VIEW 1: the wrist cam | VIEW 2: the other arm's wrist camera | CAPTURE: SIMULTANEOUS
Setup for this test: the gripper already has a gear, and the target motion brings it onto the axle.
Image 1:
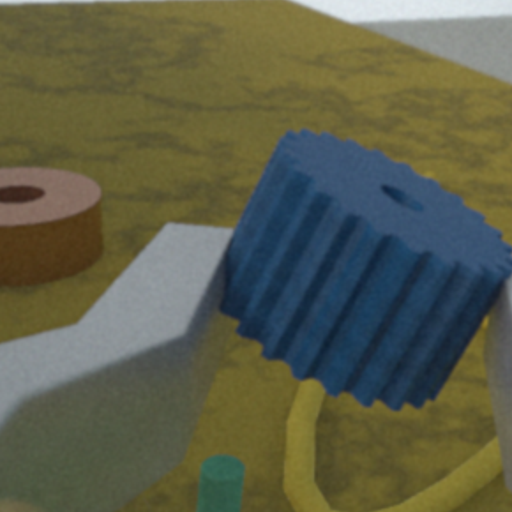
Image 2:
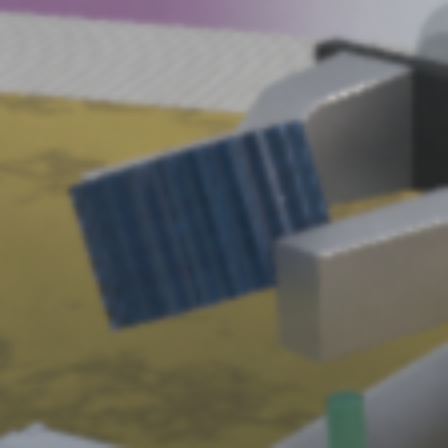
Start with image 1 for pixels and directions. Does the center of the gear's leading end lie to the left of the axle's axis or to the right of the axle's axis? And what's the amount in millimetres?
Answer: right, 10.8 mm

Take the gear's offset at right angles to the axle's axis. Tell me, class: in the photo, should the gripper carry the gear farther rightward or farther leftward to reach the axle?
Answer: It should carry it farther leftward.

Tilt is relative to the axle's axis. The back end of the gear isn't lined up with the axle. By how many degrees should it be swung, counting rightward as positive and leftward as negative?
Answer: -19°

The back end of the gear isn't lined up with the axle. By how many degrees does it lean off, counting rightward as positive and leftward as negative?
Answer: +19°

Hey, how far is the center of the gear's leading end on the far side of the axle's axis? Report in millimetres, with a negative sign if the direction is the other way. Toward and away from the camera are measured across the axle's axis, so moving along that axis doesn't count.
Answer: +9.8

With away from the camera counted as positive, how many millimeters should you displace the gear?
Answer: -9.8 mm
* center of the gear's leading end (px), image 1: (329, 328)
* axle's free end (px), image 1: (223, 465)
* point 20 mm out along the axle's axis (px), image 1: (239, 315)
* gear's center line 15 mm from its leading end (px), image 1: (385, 228)
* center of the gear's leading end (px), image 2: (227, 296)
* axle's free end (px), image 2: (344, 396)
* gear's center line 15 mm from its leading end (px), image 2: (194, 186)
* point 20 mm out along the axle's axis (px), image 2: (334, 254)
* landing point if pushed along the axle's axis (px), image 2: (237, 401)
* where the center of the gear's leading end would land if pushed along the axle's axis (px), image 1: (315, 430)

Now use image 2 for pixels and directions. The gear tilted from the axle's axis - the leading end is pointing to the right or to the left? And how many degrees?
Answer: right, 12 degrees
